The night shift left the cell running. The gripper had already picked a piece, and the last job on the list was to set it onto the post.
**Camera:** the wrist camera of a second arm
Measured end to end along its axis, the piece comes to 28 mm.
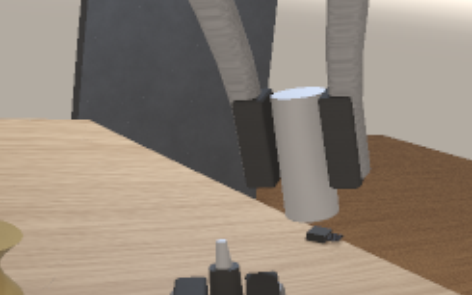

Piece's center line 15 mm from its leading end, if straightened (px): (307, 148)
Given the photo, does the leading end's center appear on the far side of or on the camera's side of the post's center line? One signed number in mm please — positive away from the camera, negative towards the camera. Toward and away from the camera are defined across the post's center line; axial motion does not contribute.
13
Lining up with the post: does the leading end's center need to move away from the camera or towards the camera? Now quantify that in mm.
13 mm towards
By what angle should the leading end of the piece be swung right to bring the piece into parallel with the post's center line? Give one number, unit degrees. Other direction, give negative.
-2.6
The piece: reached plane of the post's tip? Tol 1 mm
Yes
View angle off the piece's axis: 70.3 degrees
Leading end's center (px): (312, 213)
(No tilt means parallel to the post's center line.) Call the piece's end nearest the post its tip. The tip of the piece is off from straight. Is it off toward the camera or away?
away
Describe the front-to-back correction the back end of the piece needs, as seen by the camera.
Leaning away from the camera
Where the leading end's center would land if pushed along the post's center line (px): (312, 215)
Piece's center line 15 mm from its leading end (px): (305, 150)
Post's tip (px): (221, 240)
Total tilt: 4.6 degrees
